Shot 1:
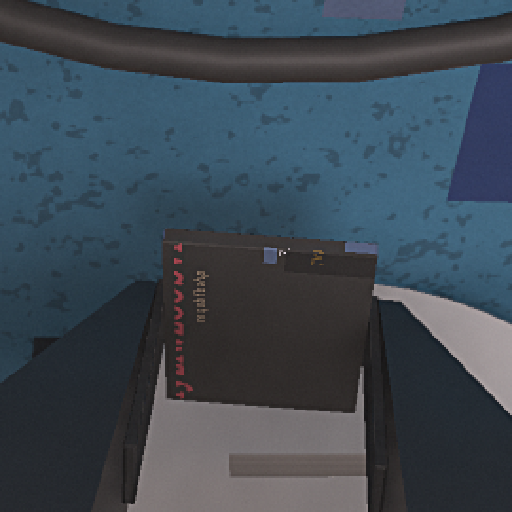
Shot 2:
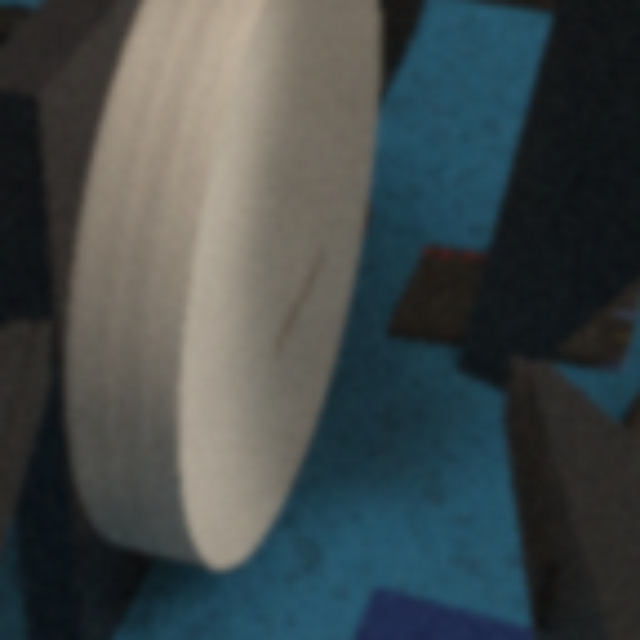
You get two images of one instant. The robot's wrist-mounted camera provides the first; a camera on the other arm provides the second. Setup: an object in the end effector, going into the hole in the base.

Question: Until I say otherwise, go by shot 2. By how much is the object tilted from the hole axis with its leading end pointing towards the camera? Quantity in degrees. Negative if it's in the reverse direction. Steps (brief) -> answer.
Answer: If it were straight, the object would be seen about 80° from end-on
It's seen about 79° from end-on
Its tail end leans 80 - 79 = 1° towards the camera, so its leading end points away from the camera
Answer: -1
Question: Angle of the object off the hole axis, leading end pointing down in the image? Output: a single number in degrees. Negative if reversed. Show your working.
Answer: Leading end at [406, 288]
30 mm back along its center line: [620, 320]
If it were straight, that would be at [619, 329]
The difference has a component of 9.3 px up in the image
At about 7.28 px/mm, that's 9.3 / 7.28 = 1.3 mm
Its tail end leans asin(1.3 / 30) = 2° that way, so its leading end points down in the image
Answer: 2
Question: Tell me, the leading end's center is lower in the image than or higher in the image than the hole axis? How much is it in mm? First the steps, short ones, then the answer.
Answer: Leading end at [406, 288], hole at [300, 301]
Gap along the axis ≈ 13.1 mm
Pushed straight in, it lands at [318, 271]
Its miss has a component of 32.3 px up in the image
Scale that way ≈ 7.03 px/mm
Offset = 32.3 / 7.03 = 4.6 mm
Answer: higher, 4.6 mm
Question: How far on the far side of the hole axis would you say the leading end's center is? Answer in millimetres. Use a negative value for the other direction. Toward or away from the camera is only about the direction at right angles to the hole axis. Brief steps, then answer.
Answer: Shot 2: leading end at [406, 288], hole at [300, 301]
Shot 1: leading end at [260, 400], hole at [324, 465]
Let g be the gap along the axis, d the offset away from shot 2's camera, and s the offset downward in shot 2
s ≈ -4.6 mm
In shot 2 it looks 14.5 mm out along the axis: 0.97 g + 0.23 d = 14.5
In shot 1 it looks -9.2 mm across the axis (right is positive): -0.89 d + 0.45 s = -9.2
Solving: g = 13.0 mm, d = 8.0 mm
Answer: 8.0
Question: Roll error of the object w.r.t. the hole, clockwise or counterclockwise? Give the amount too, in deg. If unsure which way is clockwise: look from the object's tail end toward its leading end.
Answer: clockwise, 6°
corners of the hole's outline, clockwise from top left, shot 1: [229, 454], [417, 454], [420, 476], [230, 476]
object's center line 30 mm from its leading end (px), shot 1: [269, 253]
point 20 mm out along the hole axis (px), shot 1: [336, 375]
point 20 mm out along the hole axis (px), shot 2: [440, 328]
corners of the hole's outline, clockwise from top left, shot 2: [326, 241], [325, 261], [272, 365], [272, 344]
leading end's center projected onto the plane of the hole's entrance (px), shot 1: [256, 457]
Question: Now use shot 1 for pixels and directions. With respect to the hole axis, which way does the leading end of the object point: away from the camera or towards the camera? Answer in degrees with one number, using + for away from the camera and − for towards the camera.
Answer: 3
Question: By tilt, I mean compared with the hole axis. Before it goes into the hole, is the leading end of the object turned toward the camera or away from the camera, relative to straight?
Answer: away
